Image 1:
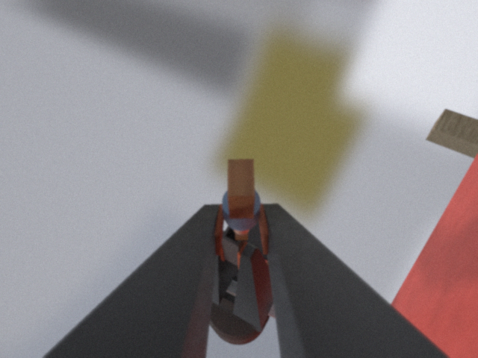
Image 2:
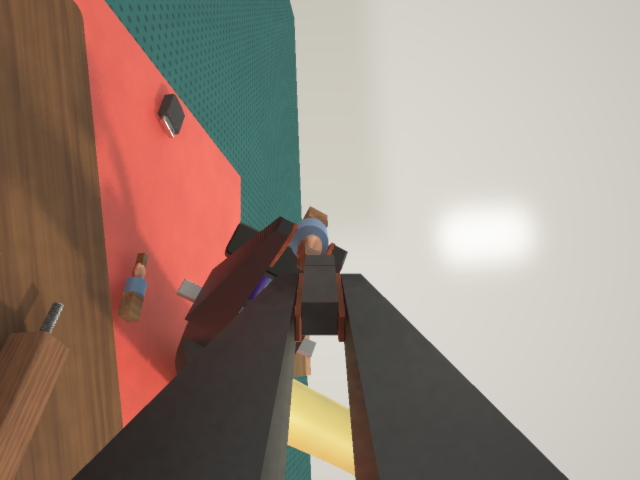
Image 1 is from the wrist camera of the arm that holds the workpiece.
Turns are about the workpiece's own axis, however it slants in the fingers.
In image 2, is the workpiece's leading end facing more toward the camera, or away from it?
toward
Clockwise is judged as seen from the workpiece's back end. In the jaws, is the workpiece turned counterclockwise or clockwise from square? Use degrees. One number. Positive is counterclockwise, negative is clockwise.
0
